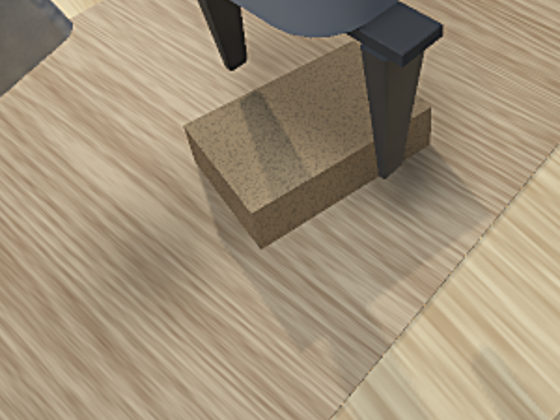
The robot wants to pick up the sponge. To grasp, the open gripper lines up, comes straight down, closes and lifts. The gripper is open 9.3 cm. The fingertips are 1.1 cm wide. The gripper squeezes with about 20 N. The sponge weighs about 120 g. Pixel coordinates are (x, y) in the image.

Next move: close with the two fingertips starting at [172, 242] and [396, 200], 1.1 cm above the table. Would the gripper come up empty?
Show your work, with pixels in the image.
Way in: clear.
The fingers overlap it by 1.5 cm from their tips.
They meet a corner or a slope.
That's too steep for friction to hold.
Answer: Yes.
